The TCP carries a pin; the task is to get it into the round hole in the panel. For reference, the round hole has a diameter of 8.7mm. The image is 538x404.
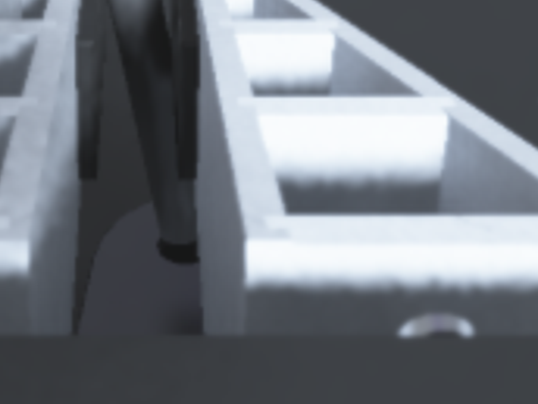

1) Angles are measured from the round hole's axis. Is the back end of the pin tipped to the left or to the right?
left
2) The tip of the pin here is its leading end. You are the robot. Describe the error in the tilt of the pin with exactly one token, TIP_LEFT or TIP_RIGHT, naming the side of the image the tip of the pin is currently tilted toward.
TIP_RIGHT
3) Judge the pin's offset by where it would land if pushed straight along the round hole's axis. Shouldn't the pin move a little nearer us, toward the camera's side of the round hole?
No
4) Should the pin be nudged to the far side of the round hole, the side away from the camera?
Yes
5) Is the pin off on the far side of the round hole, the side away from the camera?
No
